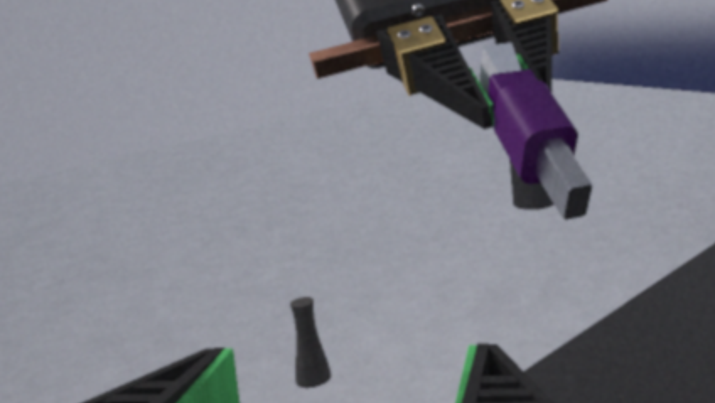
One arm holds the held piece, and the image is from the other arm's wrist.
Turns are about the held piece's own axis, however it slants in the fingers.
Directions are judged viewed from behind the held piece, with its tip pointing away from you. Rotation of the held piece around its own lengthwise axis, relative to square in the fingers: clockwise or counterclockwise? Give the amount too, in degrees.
counterclockwise, 11 deg
